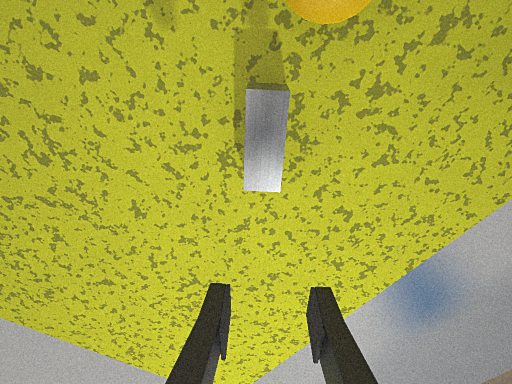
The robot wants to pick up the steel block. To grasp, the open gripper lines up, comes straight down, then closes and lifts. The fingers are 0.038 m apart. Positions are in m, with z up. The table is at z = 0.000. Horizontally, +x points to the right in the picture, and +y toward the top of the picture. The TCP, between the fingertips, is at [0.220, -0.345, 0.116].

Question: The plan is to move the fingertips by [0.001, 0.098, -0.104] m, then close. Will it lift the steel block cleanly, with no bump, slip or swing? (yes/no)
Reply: no

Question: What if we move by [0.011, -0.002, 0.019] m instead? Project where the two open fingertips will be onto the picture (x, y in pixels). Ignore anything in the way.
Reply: [250, 338] and [338, 342]

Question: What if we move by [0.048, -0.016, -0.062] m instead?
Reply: [308, 243] and [361, 244]

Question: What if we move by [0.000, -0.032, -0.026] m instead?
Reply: [237, 298] and [297, 301]
